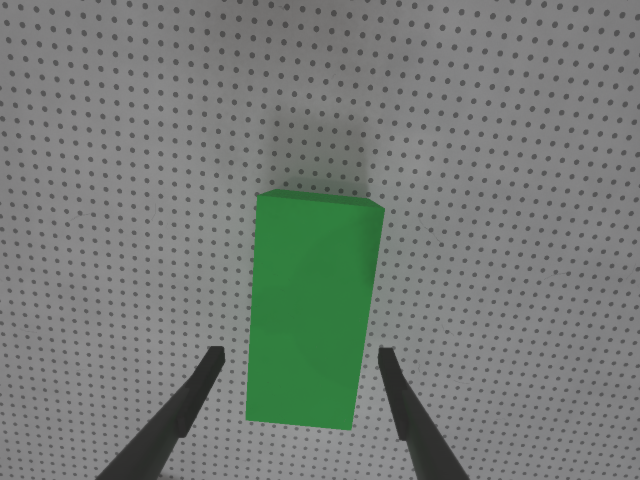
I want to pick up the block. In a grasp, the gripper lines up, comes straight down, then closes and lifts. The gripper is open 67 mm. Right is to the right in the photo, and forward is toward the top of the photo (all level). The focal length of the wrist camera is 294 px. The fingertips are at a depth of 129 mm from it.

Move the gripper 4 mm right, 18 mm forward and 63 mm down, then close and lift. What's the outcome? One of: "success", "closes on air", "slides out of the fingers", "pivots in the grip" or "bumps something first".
success

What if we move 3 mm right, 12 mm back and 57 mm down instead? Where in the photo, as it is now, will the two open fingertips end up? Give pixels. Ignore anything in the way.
[261, 316] and [366, 317]

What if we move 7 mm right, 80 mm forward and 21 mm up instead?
[206, 165] and [424, 164]

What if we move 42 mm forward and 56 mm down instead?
[251, 234] and [364, 234]

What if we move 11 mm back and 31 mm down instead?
[245, 338] and [366, 339]

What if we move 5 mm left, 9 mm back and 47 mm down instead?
[243, 320] and [354, 321]

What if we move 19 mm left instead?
[183, 353] and [335, 354]
